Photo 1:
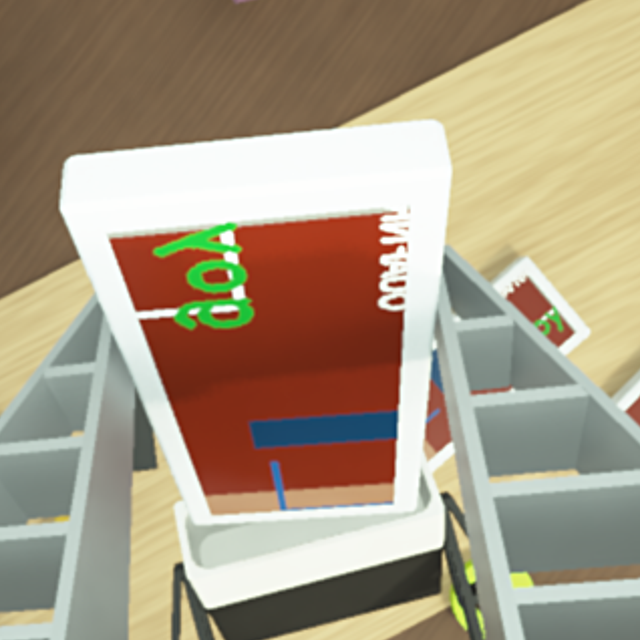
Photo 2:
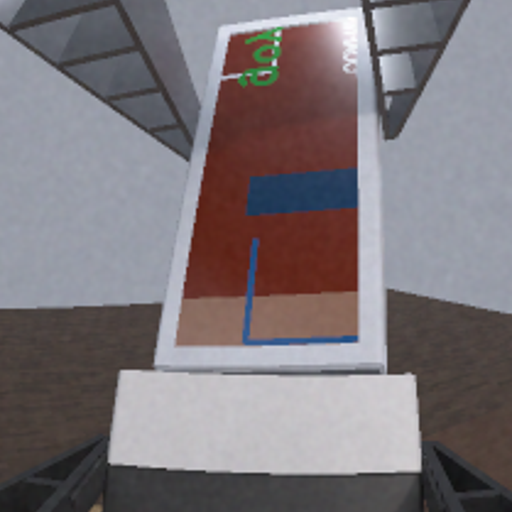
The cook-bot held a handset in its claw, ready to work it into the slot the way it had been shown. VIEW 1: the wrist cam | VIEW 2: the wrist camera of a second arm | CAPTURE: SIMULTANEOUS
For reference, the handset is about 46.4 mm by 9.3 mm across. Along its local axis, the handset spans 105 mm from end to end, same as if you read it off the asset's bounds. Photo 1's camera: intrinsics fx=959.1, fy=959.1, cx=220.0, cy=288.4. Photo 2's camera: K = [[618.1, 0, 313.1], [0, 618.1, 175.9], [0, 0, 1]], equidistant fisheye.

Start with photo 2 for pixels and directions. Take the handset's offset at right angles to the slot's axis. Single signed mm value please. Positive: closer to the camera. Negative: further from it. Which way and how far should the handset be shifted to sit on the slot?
0.9

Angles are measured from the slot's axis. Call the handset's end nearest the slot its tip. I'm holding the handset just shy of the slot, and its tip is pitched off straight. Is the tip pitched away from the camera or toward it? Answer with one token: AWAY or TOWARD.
AWAY

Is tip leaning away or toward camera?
away

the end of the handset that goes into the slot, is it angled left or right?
left
